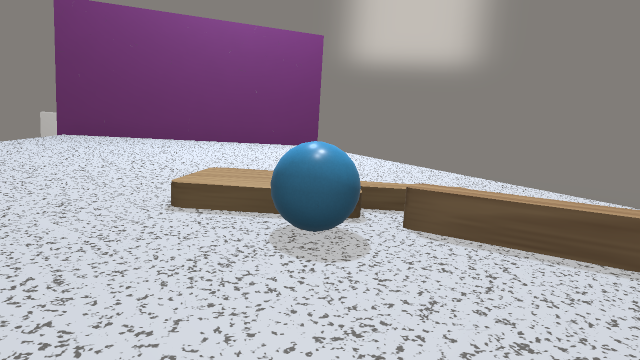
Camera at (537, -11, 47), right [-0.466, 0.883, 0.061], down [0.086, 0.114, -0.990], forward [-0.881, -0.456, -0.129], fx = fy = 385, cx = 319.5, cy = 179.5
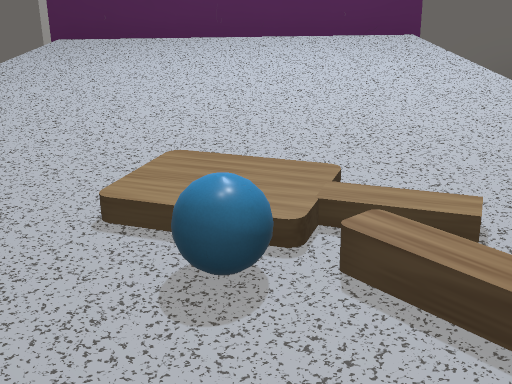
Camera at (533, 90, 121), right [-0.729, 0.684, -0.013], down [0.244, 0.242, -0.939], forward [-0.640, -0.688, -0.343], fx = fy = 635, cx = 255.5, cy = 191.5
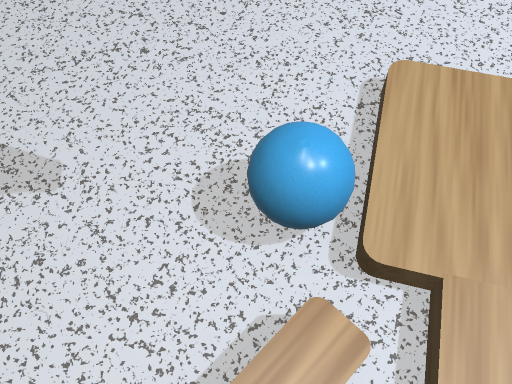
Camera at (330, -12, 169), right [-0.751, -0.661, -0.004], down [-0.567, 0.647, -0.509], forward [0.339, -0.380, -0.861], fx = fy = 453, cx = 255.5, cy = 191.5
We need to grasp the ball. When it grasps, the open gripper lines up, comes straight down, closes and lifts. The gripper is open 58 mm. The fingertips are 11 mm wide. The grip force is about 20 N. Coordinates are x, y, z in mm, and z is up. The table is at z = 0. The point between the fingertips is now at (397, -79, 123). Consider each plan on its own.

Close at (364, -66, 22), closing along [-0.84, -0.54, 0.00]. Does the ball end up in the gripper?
No.

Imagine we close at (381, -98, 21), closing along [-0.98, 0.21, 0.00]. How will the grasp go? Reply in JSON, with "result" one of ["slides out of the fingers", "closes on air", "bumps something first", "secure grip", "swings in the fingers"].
{"result": "secure grip"}
